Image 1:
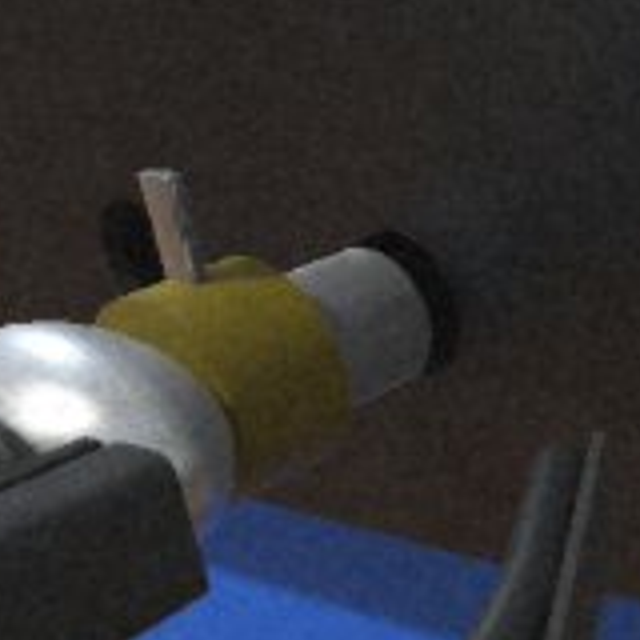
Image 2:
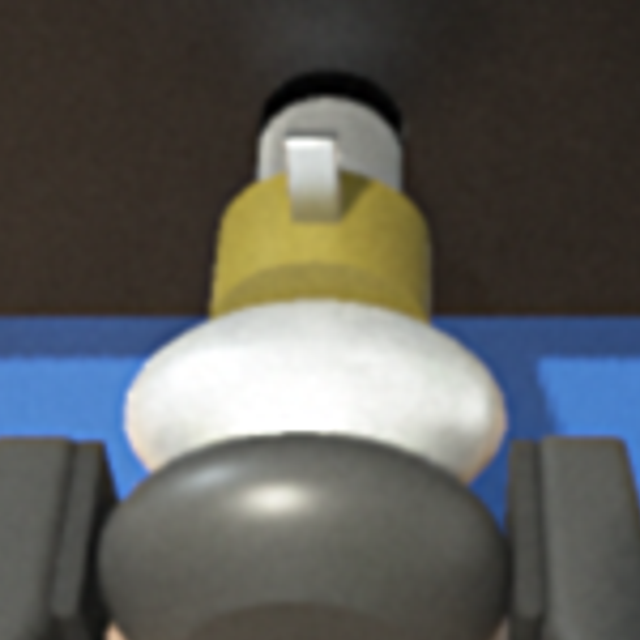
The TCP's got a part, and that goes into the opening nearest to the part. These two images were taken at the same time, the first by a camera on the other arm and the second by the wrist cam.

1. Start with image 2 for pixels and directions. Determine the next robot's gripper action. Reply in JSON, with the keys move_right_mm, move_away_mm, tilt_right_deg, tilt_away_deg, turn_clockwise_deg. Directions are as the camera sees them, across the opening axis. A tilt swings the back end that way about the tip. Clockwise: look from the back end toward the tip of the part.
{"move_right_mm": 0.1, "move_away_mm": -0.1, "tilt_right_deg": 0, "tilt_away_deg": 0, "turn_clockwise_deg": 0}
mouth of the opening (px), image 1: [404, 304]
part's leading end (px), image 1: [382, 314]
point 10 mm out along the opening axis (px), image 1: [326, 337]
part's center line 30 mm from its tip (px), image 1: [115, 429]
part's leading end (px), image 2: [330, 150]
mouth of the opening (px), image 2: [332, 130]
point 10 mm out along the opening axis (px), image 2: [328, 200]
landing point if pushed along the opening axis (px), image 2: [331, 131]
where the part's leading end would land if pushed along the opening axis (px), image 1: [404, 304]
